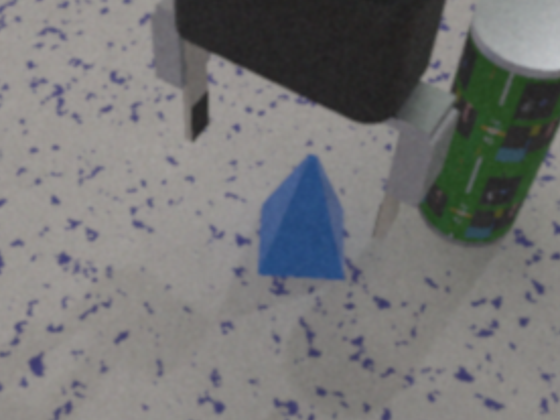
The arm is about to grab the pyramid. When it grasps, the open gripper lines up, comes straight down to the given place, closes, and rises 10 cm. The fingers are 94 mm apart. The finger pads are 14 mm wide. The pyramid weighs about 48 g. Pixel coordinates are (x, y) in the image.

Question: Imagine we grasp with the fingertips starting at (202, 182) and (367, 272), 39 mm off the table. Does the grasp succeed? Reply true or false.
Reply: false
